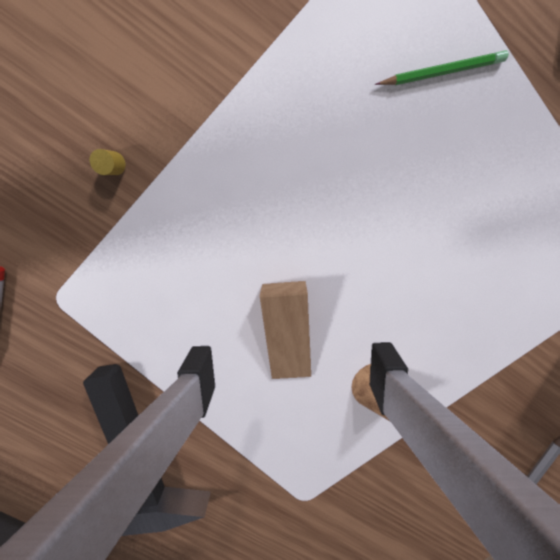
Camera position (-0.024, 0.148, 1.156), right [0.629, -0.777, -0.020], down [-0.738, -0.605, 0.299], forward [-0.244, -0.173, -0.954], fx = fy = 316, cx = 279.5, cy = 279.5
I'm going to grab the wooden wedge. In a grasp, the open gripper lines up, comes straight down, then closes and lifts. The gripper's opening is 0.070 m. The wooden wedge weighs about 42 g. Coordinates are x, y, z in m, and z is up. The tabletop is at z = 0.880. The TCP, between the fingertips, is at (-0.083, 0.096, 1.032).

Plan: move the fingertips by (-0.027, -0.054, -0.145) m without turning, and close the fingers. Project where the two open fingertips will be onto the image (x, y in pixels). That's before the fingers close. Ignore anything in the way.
(278, 332) and (353, 330)

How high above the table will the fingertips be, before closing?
0.007 m

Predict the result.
A finger hits the wooden wedge on the way in.

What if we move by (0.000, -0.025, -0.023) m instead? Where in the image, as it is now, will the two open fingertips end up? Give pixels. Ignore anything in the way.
(261, 369) and (393, 366)
